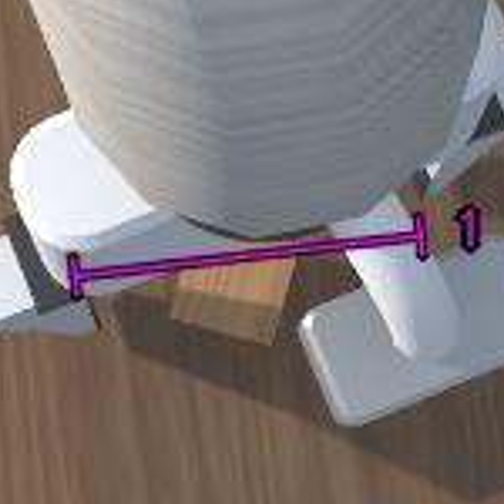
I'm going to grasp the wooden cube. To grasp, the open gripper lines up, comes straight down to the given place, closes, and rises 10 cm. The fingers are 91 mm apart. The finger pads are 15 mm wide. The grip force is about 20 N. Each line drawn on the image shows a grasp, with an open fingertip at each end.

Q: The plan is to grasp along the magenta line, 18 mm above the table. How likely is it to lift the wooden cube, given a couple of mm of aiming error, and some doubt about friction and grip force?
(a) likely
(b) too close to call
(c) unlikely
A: a
